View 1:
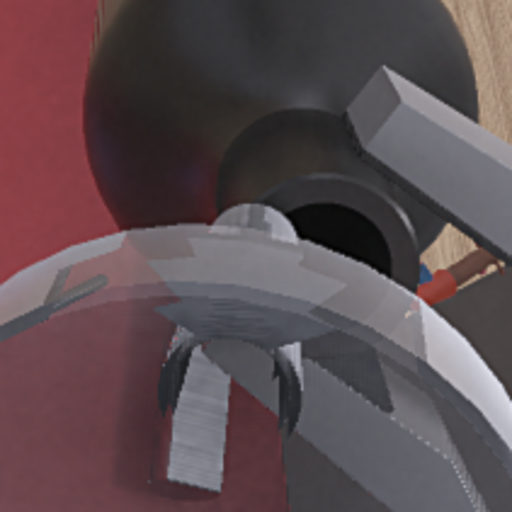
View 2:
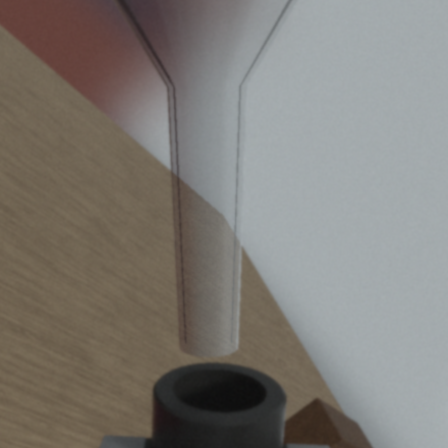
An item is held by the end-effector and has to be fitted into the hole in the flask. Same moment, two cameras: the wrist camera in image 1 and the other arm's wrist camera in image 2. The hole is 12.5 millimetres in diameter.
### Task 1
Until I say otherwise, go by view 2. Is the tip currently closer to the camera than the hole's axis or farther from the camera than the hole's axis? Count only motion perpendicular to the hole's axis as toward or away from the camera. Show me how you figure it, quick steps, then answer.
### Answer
View 2: tip at [208, 347], hole at [219, 389]
View 1: tip at [252, 247], hole at [322, 268]
Let g be the gap along the axis, d the offset away from view 2's camera, and s the offset to the right in view 2
s ≈ -1.8 mm
In view 2 it looks 5.8 mm out along the axis: 0.89 g + 0.45 d = 5.8
In view 1 it looks -3.4 mm out along the axis: 0.33 g - 0.77 d - 0.54 s = -3.4
Solving: g = 3.0 mm, d = 7.0 mm
So: Farther
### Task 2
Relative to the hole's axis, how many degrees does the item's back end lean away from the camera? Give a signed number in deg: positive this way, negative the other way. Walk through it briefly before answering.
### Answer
If it were straight, the item would be seen about 66° from end-on
It's seen about 71° from end-on
Its back end leans 71 - 66 = 5° farther from the camera, so its tip points closer to the camera
So: +5
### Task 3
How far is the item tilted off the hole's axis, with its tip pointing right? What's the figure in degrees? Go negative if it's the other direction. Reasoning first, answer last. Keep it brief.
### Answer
Tip at [208, 347]
30 mm back along its center line: [207, 126]
If it were straight, that would be at [220, 128]
The difference has a component of 13.5 px left
At about 7.87 px/mm, that's 13.5 / 7.87 = 1.7 mm
Its back end leans asin(1.7 / 30) = 3° that way, so its tip points right
So: +3
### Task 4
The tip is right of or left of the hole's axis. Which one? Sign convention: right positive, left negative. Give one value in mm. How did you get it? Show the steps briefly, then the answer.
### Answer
Tip at [208, 347], hole at [219, 389]
Gap along the axis ≈ 3.0 mm
Pushed straight in, it lands at [207, 366]
Its miss has a component of 13.3 px left
Scale that way ≈ 7.31 px/mm
Offset = 13.3 / 7.31 = 1.8 mm
So: -1.8
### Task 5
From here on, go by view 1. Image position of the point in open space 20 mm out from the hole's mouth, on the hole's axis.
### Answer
[345, 348]
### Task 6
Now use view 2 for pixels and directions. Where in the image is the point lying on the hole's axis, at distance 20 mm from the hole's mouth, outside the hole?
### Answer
[228, 244]
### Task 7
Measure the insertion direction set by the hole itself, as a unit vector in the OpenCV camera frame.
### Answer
[-0.03, 0.93, 0.37]
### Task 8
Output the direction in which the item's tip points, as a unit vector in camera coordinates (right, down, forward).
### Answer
[0.02, 0.96, 0.28]
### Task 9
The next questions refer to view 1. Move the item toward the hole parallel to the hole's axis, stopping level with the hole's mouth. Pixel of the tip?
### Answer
[250, 237]
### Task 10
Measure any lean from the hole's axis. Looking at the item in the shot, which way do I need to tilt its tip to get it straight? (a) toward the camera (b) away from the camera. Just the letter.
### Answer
a
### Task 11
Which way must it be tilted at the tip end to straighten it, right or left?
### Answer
left
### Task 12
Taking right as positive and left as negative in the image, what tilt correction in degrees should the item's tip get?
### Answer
-5°
